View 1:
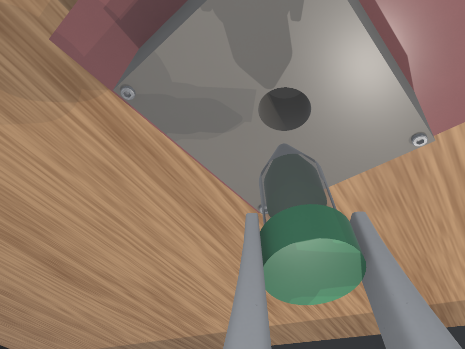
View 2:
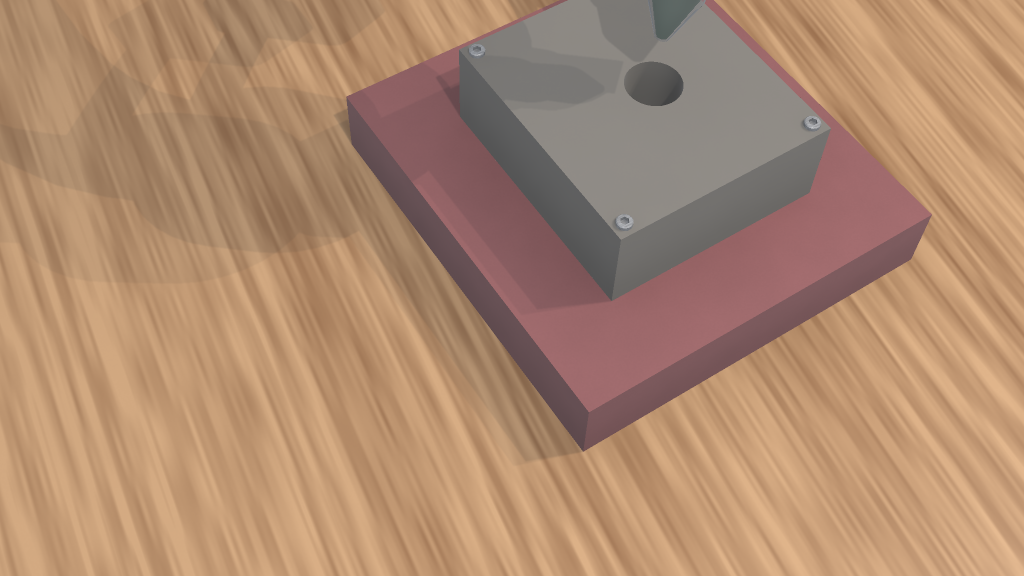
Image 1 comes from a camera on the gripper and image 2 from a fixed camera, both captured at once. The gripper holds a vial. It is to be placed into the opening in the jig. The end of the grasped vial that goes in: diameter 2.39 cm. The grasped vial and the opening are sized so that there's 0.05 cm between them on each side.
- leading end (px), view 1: (283, 149)
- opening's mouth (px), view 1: (284, 110)
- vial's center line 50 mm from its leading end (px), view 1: (304, 237)
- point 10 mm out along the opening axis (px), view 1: (284, 123)
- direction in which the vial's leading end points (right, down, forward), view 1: [-0.01, -0.59, 0.80]
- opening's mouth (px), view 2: (653, 83)
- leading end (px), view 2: (661, 37)
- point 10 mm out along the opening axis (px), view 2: (656, 66)
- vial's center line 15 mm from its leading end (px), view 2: (671, 6)
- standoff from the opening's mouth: 27.4 mm
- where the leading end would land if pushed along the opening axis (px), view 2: (653, 84)
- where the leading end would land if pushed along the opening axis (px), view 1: (284, 110)
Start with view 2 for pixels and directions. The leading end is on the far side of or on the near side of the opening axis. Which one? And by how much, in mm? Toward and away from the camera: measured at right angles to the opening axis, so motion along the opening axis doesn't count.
near side, 0.4 mm
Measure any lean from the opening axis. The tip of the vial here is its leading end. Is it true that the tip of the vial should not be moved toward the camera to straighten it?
Yes
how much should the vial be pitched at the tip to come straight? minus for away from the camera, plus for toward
-10°
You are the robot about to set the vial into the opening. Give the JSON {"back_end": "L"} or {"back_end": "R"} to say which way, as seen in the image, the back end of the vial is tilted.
{"back_end": "R"}
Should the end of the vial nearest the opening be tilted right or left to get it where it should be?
right
